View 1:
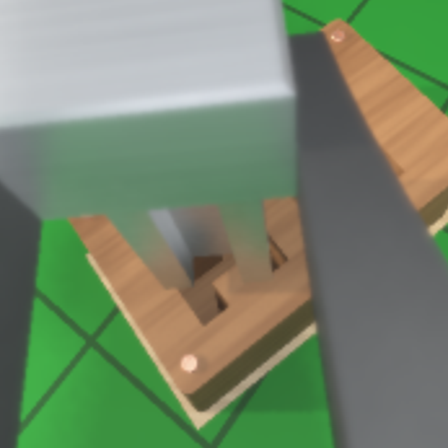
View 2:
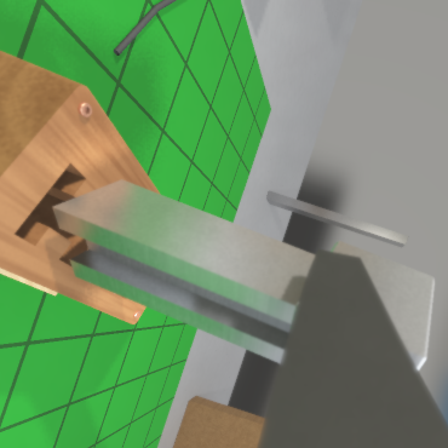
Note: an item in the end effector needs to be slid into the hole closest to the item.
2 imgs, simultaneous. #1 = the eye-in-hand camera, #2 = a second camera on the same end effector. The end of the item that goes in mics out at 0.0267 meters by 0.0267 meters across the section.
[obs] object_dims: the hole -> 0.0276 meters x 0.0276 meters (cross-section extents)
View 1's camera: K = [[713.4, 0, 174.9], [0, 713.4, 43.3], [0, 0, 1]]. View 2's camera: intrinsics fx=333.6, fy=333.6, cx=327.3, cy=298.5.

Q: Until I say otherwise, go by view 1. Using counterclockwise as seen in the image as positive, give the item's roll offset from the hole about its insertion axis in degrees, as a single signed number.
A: -33
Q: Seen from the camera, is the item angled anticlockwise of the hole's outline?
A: No
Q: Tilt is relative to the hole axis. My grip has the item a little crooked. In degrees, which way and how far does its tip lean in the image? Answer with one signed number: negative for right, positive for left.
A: -3°
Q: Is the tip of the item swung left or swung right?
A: It's swung right.
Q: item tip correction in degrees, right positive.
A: -3
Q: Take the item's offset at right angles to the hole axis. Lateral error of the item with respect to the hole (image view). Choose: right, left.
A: Right
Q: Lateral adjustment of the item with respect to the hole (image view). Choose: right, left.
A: Left
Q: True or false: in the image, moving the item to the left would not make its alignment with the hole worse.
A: True
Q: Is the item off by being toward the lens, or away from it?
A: Away from the lens, 2 mm.
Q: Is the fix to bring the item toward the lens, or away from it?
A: Toward the lens, 2 mm.
